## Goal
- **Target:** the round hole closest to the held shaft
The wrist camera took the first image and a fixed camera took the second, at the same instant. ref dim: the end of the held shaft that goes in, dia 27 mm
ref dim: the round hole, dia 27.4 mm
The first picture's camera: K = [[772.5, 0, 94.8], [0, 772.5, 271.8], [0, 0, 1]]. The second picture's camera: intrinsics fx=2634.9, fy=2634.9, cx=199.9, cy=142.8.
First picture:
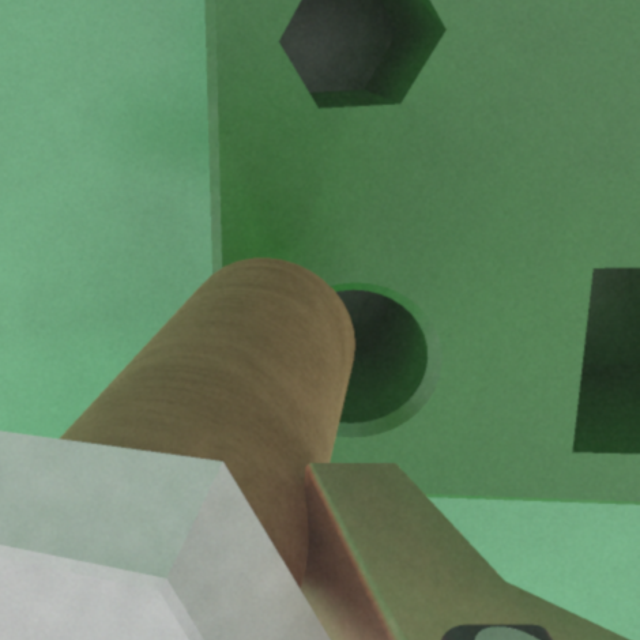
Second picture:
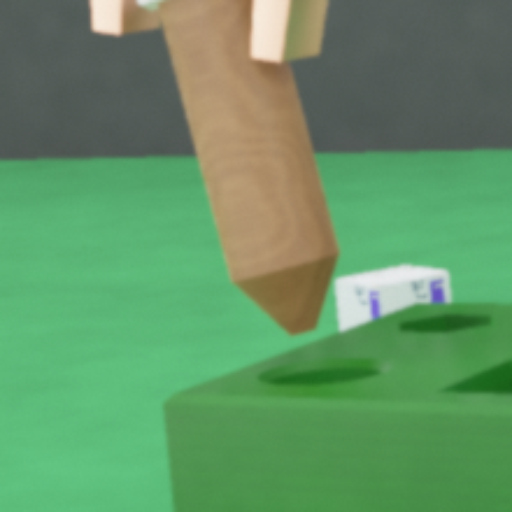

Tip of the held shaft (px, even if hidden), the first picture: (282, 308)
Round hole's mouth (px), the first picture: (352, 362)
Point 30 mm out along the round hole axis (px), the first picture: (380, 440)
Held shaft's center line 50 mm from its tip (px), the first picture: (215, 434)
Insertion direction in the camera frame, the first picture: [0.18, -0.28, 0.94]
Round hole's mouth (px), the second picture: (324, 371)
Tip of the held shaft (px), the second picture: (303, 332)
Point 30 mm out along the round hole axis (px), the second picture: (312, 244)
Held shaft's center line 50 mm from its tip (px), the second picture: (249, 130)
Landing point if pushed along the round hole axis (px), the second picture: (305, 359)
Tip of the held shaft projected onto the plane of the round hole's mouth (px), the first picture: (281, 297)
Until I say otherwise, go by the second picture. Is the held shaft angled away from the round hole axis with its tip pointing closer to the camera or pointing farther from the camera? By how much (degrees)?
Closer, 7 degrees
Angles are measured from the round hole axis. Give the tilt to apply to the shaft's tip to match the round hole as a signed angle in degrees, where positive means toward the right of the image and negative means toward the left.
-10°
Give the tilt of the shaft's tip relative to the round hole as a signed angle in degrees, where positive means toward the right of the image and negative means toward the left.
+10°
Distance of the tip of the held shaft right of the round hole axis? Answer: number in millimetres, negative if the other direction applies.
-4
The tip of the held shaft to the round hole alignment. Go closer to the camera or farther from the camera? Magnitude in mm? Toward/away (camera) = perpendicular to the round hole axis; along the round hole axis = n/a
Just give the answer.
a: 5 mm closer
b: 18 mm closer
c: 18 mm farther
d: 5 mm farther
b
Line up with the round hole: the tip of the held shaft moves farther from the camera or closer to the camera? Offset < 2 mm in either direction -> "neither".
Closer
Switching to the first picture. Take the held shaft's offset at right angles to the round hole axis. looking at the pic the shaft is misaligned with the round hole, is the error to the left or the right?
to the left
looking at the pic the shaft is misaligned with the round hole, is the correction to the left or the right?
to the right
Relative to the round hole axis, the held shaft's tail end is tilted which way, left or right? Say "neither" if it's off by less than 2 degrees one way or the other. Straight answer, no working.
Left
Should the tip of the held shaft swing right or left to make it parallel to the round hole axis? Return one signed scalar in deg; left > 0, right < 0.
11
